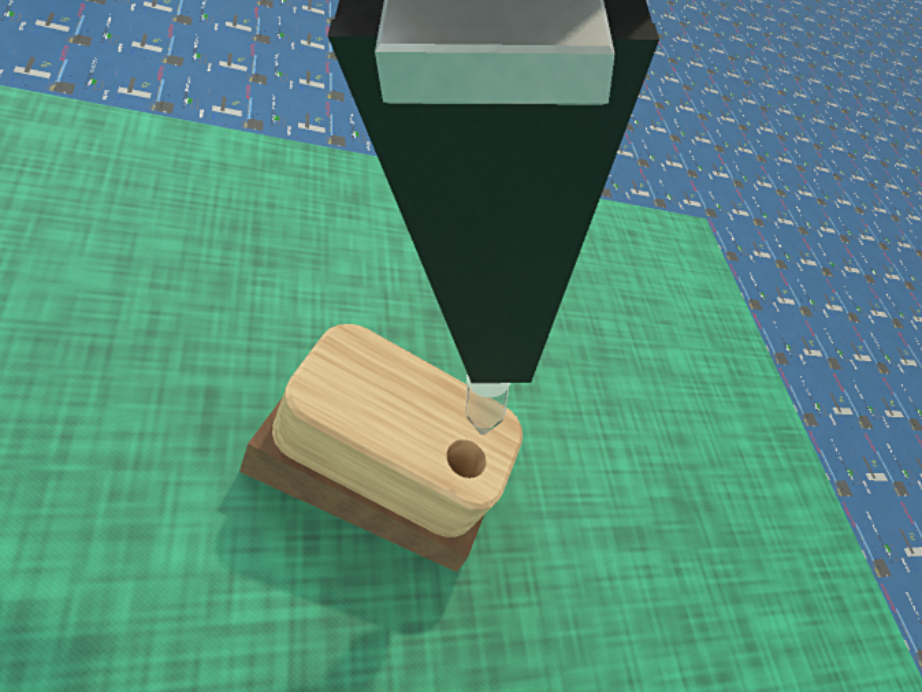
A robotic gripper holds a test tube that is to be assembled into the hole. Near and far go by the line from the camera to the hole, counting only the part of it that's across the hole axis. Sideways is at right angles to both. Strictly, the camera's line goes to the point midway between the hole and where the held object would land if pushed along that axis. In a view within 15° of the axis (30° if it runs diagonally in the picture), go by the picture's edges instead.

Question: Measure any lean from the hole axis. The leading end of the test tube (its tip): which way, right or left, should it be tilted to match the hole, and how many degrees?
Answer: Left, 17.2°
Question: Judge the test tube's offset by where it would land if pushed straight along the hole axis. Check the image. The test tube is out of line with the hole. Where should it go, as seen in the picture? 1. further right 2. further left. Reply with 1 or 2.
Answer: 1
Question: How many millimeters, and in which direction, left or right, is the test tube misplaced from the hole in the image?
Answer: 1.3 mm, left
